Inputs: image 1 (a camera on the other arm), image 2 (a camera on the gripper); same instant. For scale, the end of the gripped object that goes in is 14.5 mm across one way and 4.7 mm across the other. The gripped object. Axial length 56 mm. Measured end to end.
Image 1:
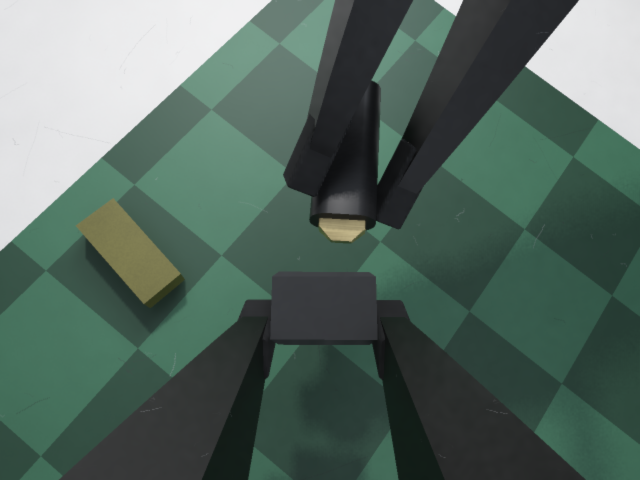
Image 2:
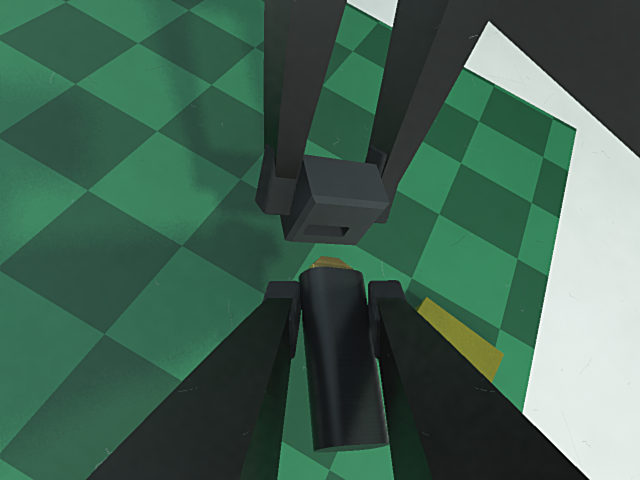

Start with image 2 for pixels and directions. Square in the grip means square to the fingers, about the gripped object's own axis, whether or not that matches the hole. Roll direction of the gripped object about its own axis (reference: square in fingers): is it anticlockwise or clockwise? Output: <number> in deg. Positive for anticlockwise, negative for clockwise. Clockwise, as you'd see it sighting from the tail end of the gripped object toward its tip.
-27

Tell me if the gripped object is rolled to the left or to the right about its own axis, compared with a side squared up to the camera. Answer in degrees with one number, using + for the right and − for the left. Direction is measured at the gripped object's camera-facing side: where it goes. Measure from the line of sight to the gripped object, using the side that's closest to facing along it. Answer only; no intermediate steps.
+29

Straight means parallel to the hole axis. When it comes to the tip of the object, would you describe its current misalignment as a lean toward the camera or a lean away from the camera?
Toward

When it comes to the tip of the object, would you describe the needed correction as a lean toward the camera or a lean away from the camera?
Away

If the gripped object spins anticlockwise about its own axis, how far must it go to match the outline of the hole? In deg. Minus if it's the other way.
+2

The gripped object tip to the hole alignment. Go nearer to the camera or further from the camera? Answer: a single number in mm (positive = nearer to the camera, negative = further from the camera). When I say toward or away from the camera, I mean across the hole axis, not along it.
-2.6

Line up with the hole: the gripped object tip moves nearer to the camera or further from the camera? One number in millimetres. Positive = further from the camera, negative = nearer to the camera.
+2.6

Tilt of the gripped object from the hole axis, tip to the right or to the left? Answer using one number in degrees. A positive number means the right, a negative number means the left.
+6

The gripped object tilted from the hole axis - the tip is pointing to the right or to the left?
right

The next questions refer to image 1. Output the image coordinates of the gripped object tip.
[341, 241]

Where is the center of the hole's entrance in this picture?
[332, 281]

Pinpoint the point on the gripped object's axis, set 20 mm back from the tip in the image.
[344, 183]

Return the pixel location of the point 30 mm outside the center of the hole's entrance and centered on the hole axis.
[332, 188]

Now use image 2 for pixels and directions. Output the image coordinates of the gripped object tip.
[328, 258]

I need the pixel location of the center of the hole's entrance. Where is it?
[326, 230]

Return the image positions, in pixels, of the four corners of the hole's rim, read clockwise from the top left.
[308, 224], [350, 227], [343, 237], [301, 234]

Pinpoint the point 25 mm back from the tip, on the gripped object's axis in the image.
[338, 334]

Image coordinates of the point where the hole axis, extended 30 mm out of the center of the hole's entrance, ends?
[346, 311]

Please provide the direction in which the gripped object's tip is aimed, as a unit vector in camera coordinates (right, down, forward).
[-0.10, -0.87, 0.48]

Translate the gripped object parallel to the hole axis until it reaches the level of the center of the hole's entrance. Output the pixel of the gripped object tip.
[321, 227]

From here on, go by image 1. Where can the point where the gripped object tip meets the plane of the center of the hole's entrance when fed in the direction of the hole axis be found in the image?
[341, 280]

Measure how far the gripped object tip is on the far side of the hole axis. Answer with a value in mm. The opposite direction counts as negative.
-1.4
